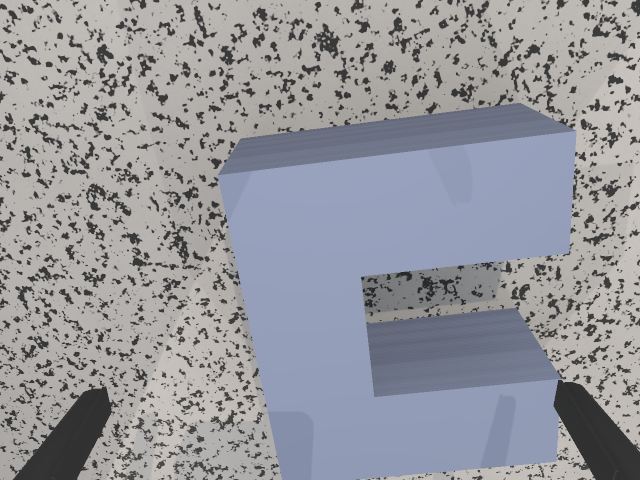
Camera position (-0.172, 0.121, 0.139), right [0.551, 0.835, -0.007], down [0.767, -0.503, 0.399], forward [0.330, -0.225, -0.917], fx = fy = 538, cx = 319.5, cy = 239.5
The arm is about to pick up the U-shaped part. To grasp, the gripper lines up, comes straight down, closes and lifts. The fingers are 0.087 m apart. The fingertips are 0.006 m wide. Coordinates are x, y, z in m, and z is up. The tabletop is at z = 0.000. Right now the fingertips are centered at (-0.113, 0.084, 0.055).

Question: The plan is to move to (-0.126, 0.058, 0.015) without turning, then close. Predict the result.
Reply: It's held firmly, and lifts cleanly.

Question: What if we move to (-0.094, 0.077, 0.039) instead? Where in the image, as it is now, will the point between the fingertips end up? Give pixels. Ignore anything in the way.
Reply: (348, 417)

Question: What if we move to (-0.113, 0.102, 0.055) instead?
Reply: (410, 354)

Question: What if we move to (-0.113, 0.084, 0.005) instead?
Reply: (328, 278)

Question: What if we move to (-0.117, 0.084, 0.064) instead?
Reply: (318, 415)

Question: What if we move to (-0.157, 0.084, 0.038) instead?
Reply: (206, 186)

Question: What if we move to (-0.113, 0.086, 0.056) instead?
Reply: (341, 395)

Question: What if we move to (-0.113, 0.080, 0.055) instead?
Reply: (311, 404)
